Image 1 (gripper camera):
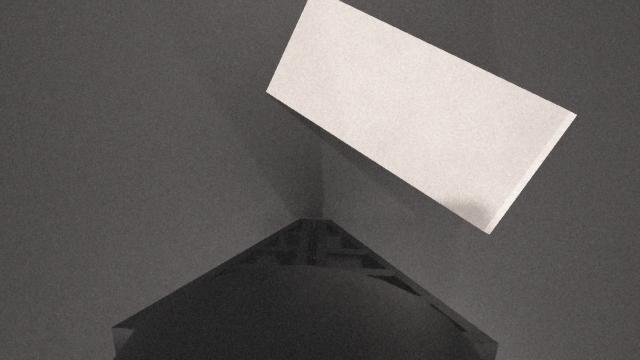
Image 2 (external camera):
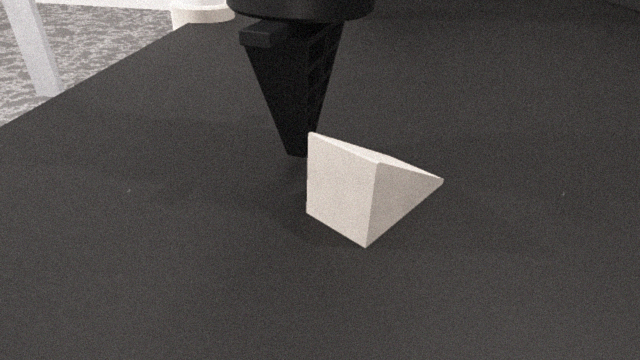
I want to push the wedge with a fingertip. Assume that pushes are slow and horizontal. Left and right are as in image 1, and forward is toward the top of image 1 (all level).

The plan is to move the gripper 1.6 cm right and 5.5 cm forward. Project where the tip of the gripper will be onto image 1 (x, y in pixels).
(361, 86)

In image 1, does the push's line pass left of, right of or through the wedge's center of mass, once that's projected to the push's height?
Left of it

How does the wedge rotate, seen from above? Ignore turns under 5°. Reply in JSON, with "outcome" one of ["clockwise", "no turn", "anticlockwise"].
{"outcome": "clockwise"}

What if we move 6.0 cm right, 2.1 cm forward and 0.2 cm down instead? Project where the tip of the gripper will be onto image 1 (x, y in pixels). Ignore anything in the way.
(475, 179)

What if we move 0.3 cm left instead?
(308, 232)
